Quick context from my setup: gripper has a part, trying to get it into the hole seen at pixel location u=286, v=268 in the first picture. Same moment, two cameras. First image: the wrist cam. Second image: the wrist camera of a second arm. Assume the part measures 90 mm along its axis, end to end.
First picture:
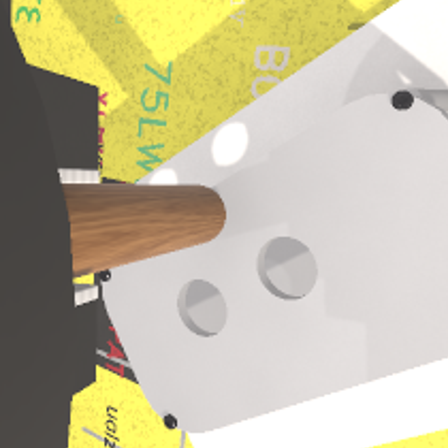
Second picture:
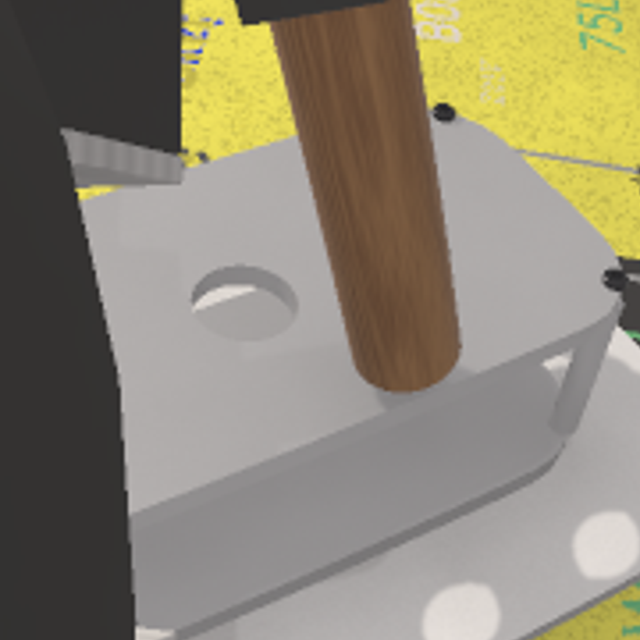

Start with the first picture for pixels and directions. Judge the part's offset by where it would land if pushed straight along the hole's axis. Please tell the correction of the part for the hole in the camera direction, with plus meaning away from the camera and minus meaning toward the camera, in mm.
-15.7 mm
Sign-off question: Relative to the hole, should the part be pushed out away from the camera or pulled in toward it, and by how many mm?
In toward the camera, 15.7 mm
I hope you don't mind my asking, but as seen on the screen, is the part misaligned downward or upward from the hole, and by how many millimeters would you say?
Upward, 18.8 mm
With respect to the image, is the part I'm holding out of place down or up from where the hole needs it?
up
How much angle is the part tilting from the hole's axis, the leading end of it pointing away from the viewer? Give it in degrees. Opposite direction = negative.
17
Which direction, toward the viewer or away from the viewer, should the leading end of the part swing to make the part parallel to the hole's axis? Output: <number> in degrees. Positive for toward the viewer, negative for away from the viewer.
17
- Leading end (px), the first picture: [196, 214]
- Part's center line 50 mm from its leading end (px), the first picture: [119, 224]
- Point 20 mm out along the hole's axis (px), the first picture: [244, 285]
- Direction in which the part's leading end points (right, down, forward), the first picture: [0.44, -0.01, 0.90]
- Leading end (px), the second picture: [406, 347]
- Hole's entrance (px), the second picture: [244, 302]
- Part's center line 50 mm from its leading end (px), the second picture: [351, 67]
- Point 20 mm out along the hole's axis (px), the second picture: [256, 194]
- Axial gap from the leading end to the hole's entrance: 0.0052 m
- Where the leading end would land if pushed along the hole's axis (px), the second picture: [400, 373]
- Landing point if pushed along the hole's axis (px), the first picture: [207, 211]
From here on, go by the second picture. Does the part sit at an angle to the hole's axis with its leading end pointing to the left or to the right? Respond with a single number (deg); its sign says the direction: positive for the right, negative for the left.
15
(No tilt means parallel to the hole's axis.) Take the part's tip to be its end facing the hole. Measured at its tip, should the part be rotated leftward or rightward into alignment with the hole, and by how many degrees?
Leftward, 15°
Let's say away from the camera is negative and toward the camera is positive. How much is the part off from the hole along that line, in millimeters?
+8.5 mm
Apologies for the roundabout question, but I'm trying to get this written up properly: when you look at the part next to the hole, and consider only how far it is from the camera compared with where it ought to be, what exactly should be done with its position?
Move it farther from the camera
